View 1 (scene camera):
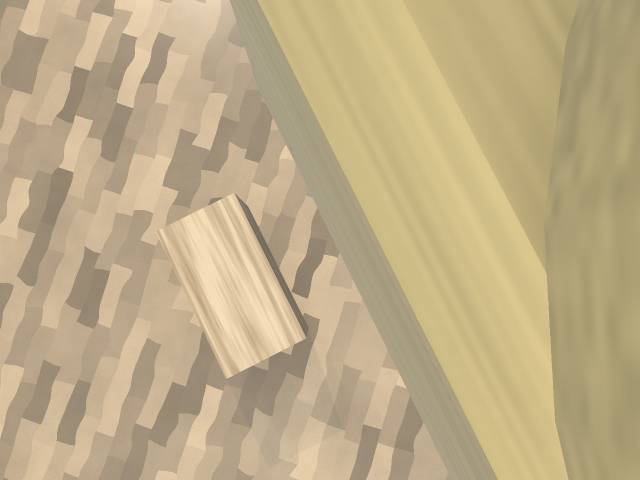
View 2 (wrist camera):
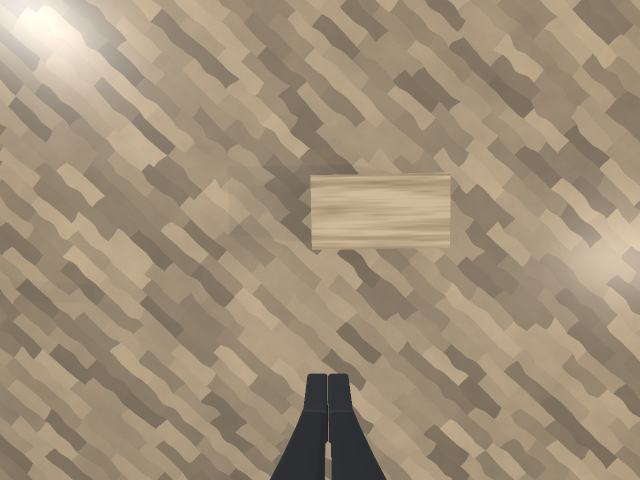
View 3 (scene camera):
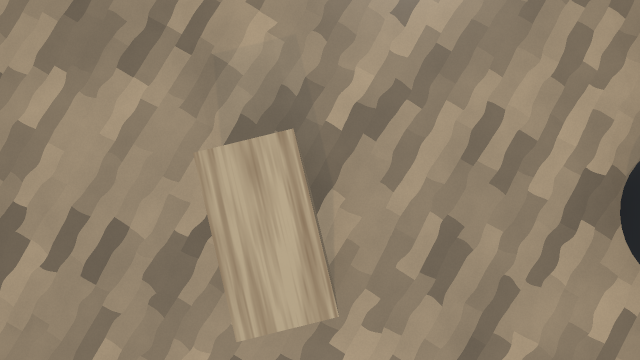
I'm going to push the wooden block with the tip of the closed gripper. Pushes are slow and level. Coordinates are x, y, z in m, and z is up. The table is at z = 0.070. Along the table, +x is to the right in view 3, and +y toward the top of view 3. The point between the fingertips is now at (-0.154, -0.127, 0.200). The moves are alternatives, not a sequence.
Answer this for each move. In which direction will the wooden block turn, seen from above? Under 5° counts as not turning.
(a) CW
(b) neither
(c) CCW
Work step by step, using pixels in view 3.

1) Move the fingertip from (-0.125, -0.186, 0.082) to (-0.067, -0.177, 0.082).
Center of mass: (272, 229)
Path: (184, 308) to (292, 290)
Looking along the push, its line passes 0.035 m right of the center of mass.
Pushing on the right turns it counterclockwise.
Answer: c

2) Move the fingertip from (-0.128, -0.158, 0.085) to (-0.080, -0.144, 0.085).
Center of mass: (272, 229)
Path: (177, 255) to (268, 229)
The line of the push goes through the center of mass.
That leaves almost no lever to turn it.
Answer: b

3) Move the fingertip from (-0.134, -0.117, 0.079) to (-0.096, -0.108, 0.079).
Center of mass: (272, 229)
Path: (173, 179) to (240, 163)
Looking along the push, its line passes 0.039 m left of the center of mass.
Pushing on the left turns it clockwise.
Answer: a
